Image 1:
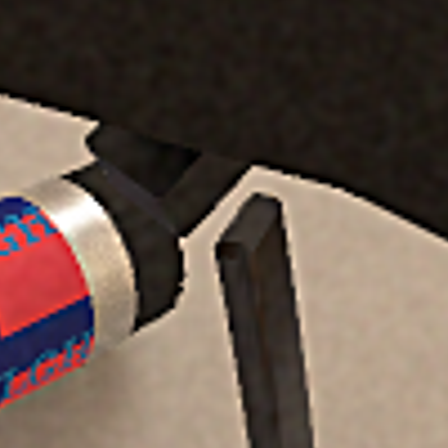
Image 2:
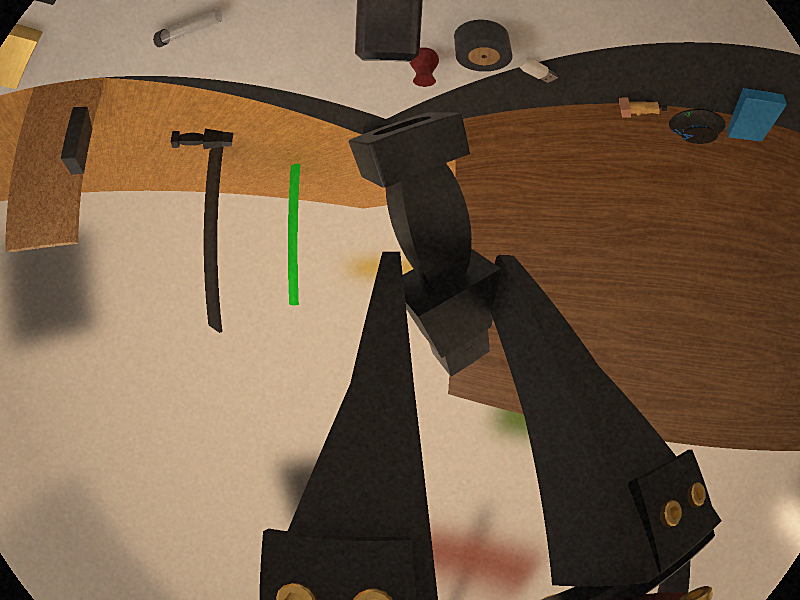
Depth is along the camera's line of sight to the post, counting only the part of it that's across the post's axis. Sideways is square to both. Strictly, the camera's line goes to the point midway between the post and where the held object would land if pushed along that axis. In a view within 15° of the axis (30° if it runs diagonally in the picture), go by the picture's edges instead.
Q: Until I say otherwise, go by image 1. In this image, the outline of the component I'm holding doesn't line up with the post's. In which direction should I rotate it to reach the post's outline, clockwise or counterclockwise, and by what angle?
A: Counterclockwise, 23°.
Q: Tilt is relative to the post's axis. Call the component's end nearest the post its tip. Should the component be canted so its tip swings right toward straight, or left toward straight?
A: Left
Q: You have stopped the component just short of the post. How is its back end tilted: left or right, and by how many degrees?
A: Left, 10°
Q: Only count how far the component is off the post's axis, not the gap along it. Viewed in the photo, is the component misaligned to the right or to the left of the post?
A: Left
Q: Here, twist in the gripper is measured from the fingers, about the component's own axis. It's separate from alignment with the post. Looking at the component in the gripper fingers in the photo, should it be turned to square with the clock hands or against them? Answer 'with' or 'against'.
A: against
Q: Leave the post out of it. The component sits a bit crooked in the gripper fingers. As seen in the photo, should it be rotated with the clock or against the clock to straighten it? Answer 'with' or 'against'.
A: against
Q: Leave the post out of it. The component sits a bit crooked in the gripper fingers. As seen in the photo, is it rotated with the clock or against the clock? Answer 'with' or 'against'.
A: with
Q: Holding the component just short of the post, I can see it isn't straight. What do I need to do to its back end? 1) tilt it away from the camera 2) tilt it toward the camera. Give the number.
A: 1
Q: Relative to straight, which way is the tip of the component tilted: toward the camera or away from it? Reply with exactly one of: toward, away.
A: away
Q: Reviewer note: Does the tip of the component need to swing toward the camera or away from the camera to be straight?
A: The tip needs to swing 16° toward the camera.
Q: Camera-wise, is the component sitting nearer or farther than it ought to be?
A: nearer
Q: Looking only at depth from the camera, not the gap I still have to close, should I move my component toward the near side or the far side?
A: Toward the far side.
